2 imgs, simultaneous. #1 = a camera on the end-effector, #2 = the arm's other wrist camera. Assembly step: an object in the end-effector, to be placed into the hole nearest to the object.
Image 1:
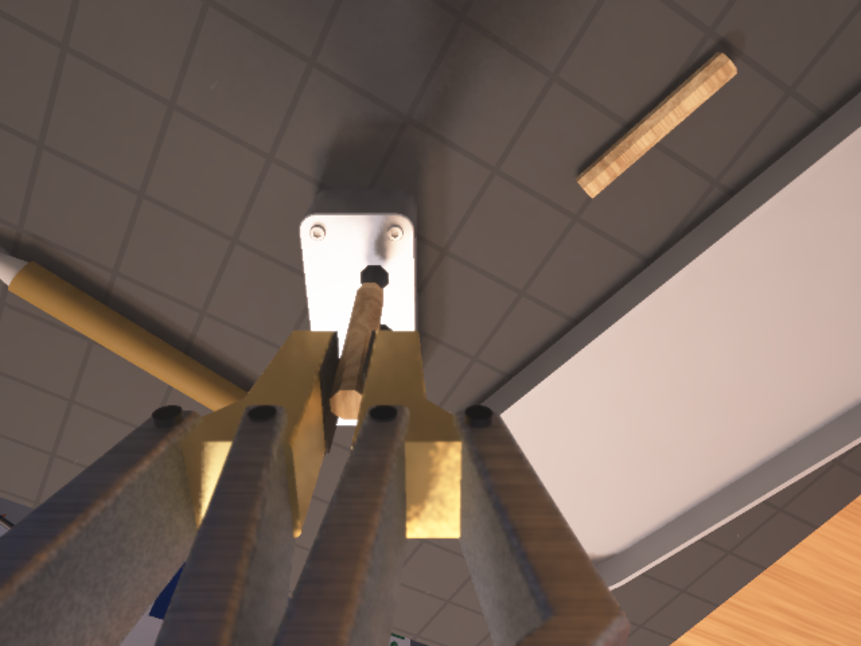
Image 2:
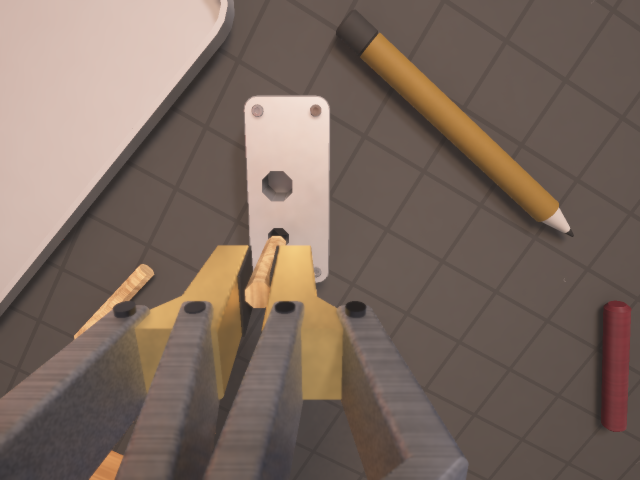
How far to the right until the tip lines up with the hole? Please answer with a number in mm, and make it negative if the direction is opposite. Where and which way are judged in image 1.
0.2
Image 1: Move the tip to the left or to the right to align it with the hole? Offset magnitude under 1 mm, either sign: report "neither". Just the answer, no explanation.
neither
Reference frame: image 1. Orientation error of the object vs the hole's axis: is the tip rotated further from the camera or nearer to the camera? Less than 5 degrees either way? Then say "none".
none
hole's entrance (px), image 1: [374, 278]
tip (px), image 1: [370, 295]
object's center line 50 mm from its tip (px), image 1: [349, 402]
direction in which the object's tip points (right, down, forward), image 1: [0.00, -0.49, 0.87]
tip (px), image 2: [276, 245]
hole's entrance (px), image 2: [278, 238]
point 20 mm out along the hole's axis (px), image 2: [273, 252]
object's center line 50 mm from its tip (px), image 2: [259, 293]
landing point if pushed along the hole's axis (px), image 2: [279, 237]
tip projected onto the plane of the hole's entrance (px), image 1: [373, 278]
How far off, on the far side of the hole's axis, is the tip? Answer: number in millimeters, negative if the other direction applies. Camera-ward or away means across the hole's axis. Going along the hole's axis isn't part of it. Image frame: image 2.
-0.2
